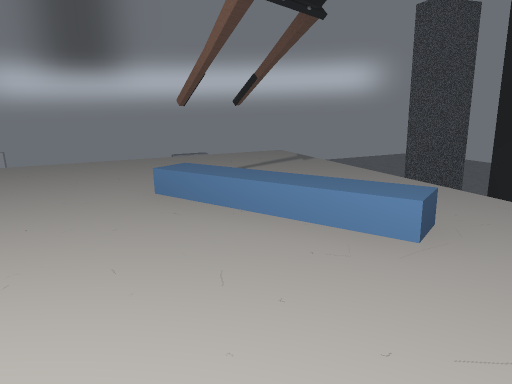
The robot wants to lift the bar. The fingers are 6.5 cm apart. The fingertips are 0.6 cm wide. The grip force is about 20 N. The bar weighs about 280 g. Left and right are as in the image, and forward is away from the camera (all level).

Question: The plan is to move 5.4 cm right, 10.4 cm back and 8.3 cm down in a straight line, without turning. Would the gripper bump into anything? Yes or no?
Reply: Yes
